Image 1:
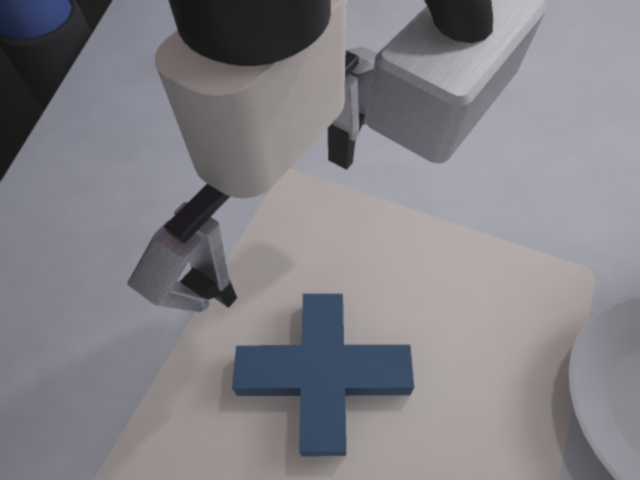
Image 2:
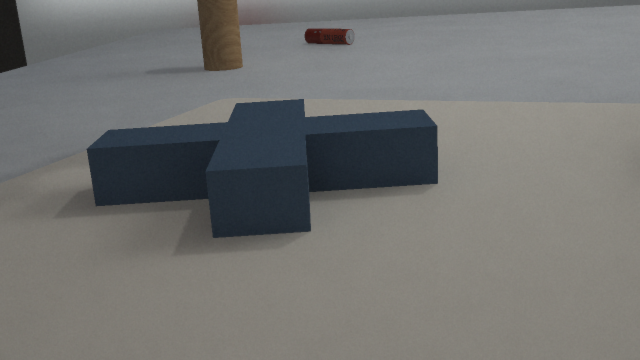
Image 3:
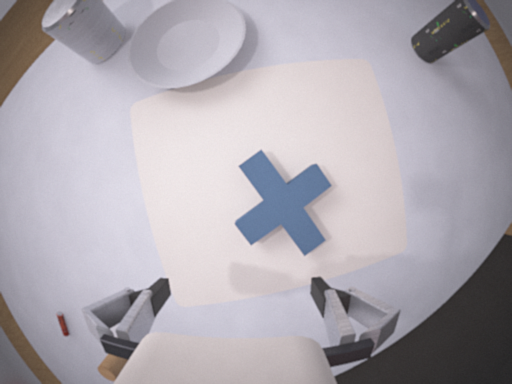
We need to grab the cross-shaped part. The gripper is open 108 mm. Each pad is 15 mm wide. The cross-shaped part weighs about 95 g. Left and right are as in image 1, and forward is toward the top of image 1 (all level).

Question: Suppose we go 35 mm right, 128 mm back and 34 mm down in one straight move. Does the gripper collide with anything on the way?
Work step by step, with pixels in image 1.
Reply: Path of the gripper's tip: (286, 223) to (349, 462)
Height above the table: 86 mm to 52 mm
Nothing is in the way.
Answer: No.
